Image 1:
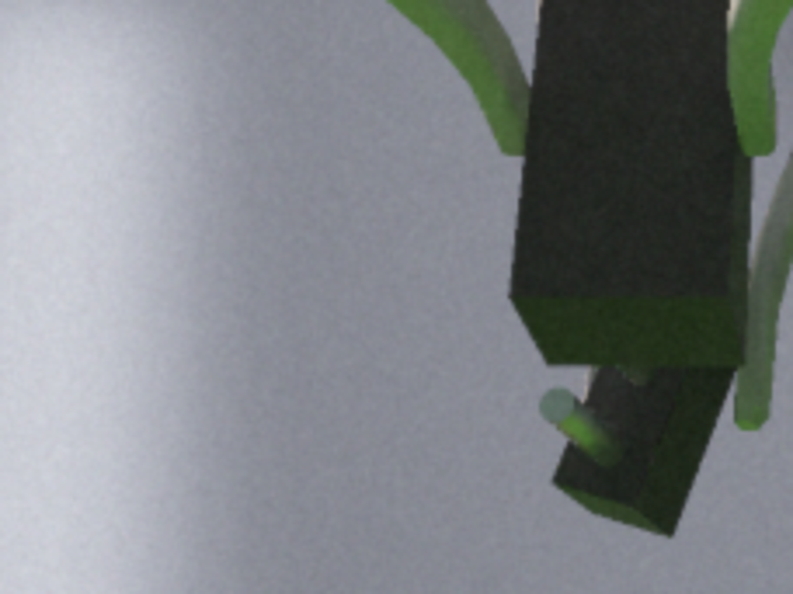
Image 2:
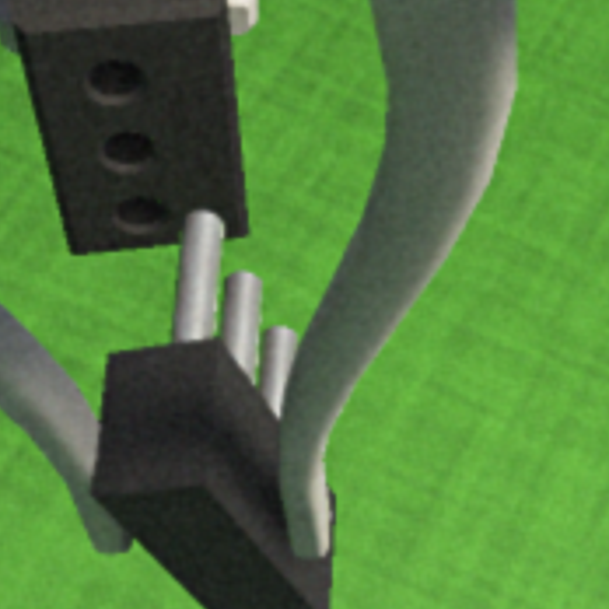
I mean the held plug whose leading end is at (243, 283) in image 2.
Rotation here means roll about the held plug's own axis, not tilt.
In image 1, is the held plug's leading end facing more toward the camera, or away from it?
Toward
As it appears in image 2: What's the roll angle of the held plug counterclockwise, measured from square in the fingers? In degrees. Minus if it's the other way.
16
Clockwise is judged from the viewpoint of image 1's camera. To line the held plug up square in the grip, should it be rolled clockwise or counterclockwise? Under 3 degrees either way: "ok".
Counterclockwise
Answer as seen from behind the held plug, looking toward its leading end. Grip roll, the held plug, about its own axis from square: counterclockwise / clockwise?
Counterclockwise
